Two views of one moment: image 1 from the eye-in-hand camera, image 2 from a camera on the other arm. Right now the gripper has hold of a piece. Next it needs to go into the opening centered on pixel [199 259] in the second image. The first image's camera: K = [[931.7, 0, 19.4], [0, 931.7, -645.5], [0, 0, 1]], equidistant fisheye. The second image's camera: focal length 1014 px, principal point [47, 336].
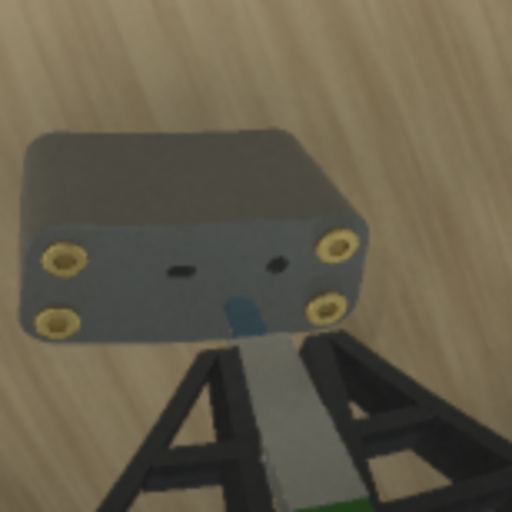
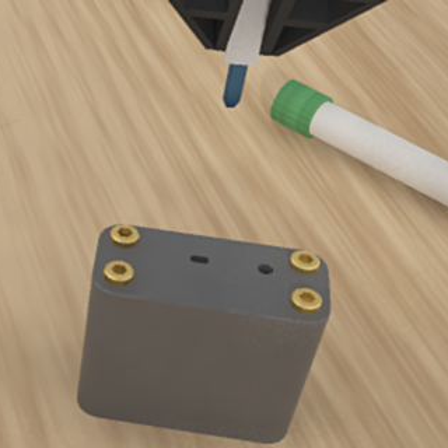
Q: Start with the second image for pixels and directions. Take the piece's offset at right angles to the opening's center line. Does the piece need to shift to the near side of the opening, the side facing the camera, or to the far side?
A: near

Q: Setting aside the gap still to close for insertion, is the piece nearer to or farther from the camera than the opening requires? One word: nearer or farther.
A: farther
